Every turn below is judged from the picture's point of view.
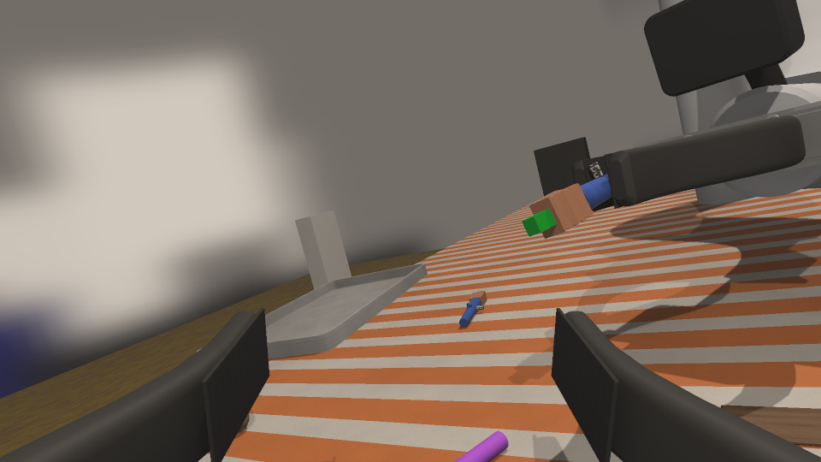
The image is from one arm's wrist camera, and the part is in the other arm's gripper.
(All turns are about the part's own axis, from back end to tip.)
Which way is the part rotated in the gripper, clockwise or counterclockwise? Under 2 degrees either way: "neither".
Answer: counterclockwise
